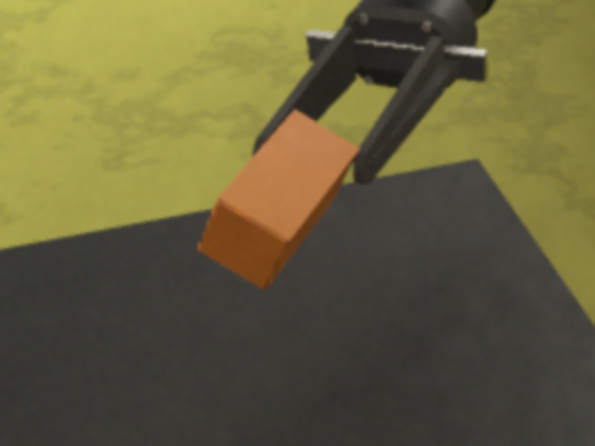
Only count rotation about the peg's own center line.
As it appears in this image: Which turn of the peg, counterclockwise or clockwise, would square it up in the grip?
Counterclockwise

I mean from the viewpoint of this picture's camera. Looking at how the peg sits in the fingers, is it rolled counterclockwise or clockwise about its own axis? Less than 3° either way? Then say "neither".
Clockwise

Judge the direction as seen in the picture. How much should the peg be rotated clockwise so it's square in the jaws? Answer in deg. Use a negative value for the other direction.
-27

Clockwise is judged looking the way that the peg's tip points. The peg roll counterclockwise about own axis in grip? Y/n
Yes
